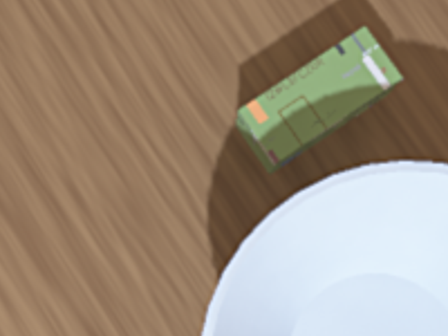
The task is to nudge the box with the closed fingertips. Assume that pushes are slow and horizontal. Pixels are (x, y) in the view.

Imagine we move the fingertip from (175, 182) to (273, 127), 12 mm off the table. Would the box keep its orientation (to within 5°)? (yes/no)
yes
